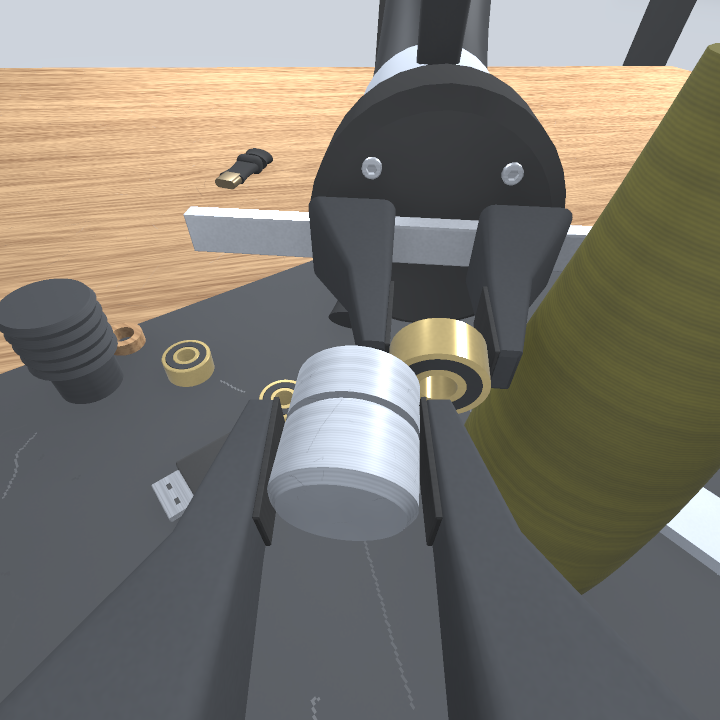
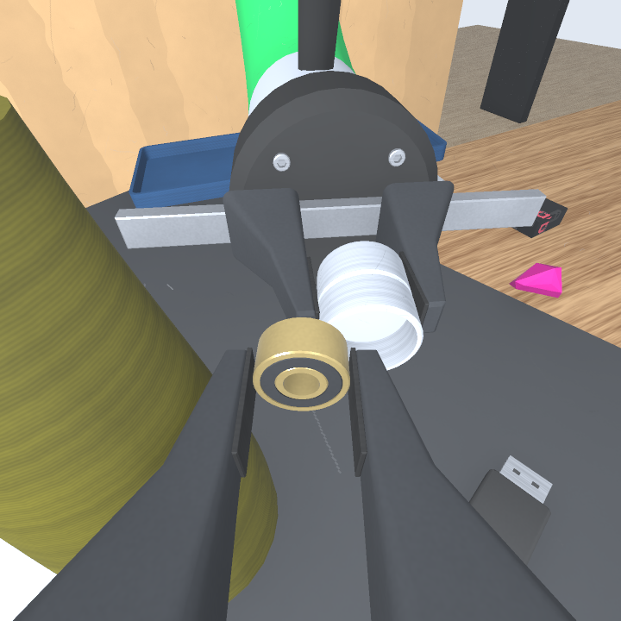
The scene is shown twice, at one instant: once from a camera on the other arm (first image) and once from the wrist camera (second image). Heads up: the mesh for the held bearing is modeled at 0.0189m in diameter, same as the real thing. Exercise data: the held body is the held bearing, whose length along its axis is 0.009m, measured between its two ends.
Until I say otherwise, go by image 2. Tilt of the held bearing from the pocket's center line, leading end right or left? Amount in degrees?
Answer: 0 degrees
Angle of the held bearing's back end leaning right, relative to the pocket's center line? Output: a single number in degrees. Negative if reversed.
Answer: 0
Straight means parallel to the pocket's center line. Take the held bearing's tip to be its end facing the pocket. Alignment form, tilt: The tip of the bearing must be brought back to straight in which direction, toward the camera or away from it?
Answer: The tip must be brought back 3° toward the camera.
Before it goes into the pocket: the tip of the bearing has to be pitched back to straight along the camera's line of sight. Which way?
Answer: Toward the lens
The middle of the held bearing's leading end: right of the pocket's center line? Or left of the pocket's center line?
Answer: Left
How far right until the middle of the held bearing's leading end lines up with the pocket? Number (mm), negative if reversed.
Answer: +14.4
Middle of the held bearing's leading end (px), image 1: [437, 387]
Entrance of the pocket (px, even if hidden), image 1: [358, 387]
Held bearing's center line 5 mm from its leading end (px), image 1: [437, 366]
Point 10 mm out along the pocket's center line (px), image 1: [363, 348]
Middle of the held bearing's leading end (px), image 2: [302, 349]
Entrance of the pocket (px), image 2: [370, 343]
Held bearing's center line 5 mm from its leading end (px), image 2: [302, 368]
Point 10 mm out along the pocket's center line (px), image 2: [376, 383]
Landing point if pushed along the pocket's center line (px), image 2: [302, 344]
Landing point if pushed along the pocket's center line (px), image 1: [437, 394]
